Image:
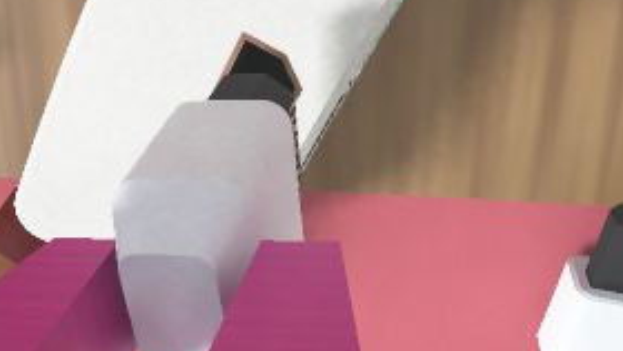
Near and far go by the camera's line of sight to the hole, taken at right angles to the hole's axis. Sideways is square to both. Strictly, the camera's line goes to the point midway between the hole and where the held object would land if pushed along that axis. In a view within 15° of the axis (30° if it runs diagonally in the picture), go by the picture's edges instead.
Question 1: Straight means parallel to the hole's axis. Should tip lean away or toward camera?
away

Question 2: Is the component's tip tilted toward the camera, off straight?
Yes.

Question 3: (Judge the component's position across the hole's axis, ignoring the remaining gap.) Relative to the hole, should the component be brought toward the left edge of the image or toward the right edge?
It should be brought toward the left edge.

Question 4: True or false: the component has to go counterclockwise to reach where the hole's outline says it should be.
False.
